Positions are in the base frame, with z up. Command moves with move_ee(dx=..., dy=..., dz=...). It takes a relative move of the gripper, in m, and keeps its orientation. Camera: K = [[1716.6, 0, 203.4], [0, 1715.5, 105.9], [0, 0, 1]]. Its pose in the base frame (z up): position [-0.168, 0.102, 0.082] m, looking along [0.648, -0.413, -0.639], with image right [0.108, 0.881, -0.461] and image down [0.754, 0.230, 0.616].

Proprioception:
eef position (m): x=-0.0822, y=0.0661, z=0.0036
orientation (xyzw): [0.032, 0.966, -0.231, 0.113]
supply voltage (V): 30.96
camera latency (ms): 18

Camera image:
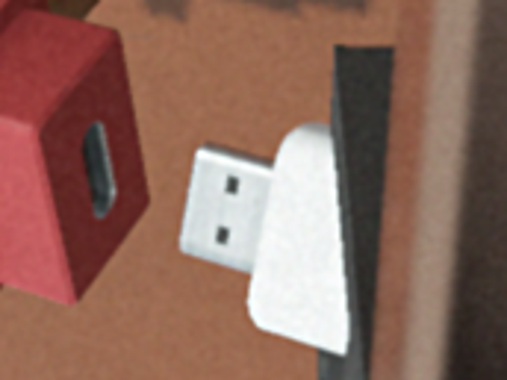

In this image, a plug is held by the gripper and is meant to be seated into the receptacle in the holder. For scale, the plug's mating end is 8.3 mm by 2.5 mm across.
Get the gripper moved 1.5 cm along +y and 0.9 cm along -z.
move_ee(dx=0.0000, dy=0.0150, dz=-0.0090)
